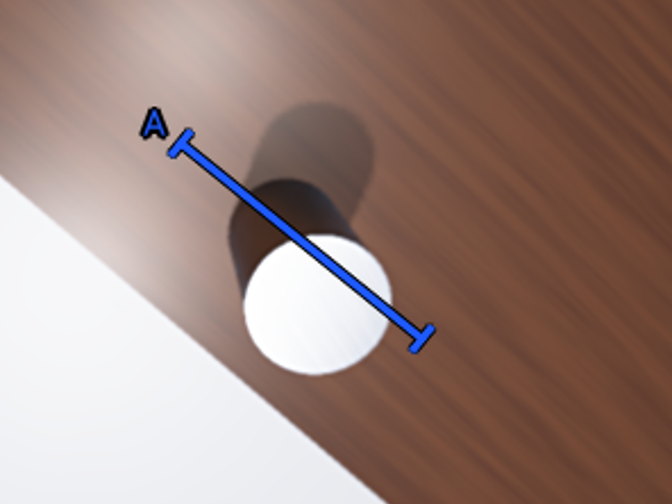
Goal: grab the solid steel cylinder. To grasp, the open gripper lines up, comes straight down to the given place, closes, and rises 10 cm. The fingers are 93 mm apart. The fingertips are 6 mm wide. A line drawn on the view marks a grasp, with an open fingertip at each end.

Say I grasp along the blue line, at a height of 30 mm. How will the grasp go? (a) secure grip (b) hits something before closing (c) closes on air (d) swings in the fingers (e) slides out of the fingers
a
